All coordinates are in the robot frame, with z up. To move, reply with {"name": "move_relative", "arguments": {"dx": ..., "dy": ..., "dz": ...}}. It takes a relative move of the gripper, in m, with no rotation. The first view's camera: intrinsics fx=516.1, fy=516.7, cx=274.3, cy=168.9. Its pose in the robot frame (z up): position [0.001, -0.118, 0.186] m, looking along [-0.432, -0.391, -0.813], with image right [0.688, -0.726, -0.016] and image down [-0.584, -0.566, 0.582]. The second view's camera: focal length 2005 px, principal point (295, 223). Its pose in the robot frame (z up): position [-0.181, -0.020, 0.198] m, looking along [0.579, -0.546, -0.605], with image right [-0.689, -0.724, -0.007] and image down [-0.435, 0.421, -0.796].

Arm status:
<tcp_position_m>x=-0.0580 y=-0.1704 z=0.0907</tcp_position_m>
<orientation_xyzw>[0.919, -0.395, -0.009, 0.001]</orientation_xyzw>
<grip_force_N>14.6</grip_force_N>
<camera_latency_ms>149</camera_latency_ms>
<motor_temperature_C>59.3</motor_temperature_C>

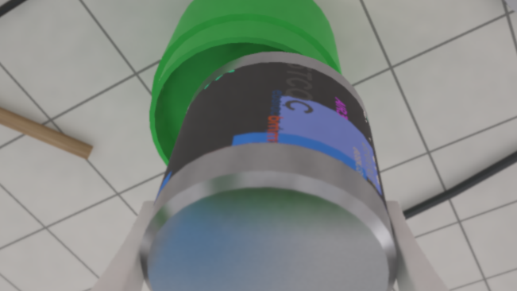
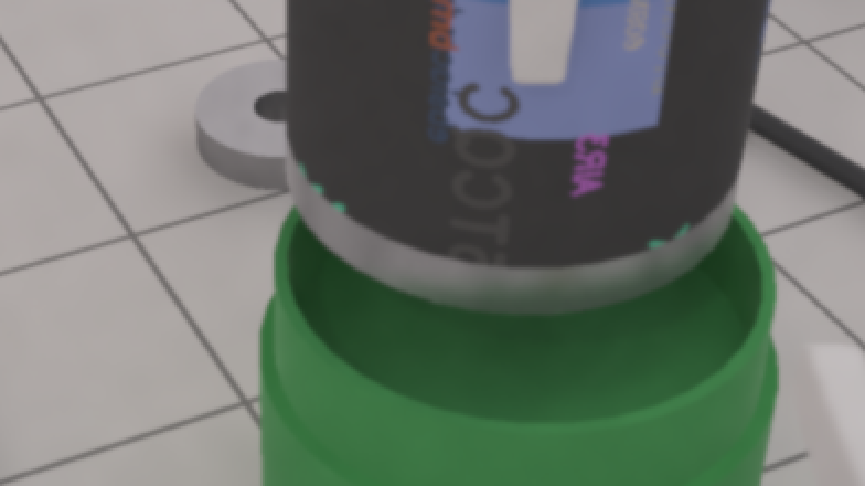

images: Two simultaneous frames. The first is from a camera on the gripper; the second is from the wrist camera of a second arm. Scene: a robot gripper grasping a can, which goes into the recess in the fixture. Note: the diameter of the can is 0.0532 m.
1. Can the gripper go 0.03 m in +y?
{"name": "move_relative", "arguments": {"dx": 0.0000, "dy": 0.0300, "dz": 0.0000}}

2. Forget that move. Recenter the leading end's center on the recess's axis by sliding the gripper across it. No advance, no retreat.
{"name": "move_relative", "arguments": {"dx": -0.0076, "dy": 0.0055, "dz": 0.0000}}
